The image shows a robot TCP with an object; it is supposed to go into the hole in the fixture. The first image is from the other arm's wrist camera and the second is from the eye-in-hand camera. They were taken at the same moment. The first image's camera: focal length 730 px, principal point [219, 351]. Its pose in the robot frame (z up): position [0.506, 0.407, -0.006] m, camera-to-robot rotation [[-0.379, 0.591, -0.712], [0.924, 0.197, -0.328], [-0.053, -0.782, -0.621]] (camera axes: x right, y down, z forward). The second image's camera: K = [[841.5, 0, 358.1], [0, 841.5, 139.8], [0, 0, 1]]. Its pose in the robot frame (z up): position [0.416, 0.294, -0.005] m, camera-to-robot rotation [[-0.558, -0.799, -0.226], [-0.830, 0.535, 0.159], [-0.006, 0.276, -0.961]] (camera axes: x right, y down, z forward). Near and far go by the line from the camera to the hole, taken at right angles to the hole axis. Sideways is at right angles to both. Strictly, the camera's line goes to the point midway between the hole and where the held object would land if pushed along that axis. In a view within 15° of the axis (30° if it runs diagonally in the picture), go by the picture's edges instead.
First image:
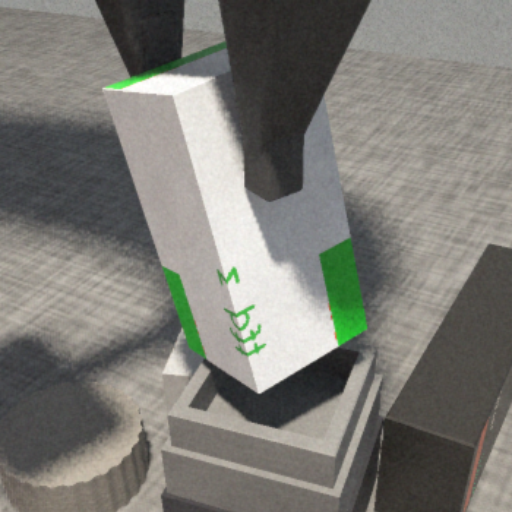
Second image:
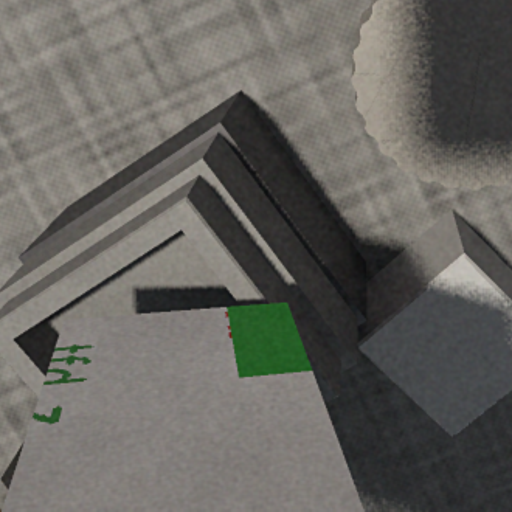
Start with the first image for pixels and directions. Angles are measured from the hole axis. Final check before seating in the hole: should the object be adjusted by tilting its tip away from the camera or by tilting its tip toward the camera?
It should be adjusted by tilting its tip 7° away from the camera.
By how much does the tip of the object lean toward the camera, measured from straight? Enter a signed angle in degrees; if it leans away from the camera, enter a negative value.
7°
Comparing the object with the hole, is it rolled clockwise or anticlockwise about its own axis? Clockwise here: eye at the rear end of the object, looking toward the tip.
clockwise
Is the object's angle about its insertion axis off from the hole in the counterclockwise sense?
No.
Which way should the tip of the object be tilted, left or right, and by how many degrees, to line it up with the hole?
Left, 12 degrees
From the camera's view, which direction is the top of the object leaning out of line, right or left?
Left
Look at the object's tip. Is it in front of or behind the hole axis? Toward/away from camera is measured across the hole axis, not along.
behind
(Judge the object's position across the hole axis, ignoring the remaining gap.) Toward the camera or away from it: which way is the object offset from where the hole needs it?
Away
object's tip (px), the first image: [275, 339]
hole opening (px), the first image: [276, 378]
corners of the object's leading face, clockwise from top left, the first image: [189, 348], [288, 294], [367, 329], [259, 394]
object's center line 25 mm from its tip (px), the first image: [251, 250]
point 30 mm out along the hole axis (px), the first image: [276, 277]
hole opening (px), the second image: [161, 365]
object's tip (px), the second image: [182, 411]
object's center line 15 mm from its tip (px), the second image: [184, 463]
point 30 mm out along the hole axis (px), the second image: [106, 490]
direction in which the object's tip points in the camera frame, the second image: [-0.21, -0.17, 0.96]
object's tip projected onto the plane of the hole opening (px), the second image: [192, 383]
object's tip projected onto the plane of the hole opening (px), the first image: [275, 363]
